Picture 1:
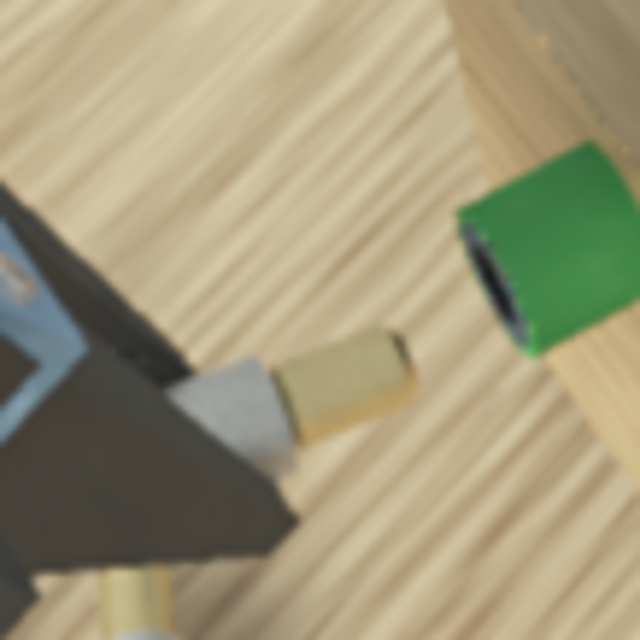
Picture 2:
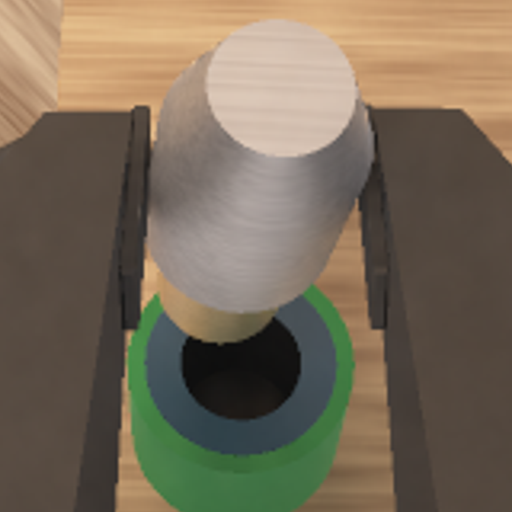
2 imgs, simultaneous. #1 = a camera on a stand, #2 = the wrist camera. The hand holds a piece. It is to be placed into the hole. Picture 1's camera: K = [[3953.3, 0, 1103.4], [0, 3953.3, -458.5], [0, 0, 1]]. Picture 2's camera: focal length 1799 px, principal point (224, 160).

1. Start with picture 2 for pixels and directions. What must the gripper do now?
Swing the piece's rear end 5° left and 4° farther from the camera, pivoting on its tip. Shift the piece 2 mm right and 1 mm closer to the camera. Then push it straight in.
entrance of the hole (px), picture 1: (494, 284)
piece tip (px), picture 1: (406, 359)
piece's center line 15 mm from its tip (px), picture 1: (265, 417)
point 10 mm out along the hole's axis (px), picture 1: (406, 332)
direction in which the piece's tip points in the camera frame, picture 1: [0.87, -0.30, 0.39]
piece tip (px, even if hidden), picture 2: (218, 288)
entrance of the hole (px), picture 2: (240, 362)
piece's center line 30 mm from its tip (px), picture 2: (271, 119)
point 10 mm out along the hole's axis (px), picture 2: (245, 313)
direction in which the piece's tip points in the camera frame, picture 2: [-0.10, 0.38, 0.92]
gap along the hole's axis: 11 mm
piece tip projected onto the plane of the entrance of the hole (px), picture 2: (215, 345)
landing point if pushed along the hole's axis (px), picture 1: (505, 305)

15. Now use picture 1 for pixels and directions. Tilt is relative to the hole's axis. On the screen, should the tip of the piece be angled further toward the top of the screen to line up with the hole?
Yes

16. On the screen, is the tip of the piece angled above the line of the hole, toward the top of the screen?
No

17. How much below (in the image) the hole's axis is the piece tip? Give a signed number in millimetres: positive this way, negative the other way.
2

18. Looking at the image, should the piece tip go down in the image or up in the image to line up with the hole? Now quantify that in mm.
up, 2 mm
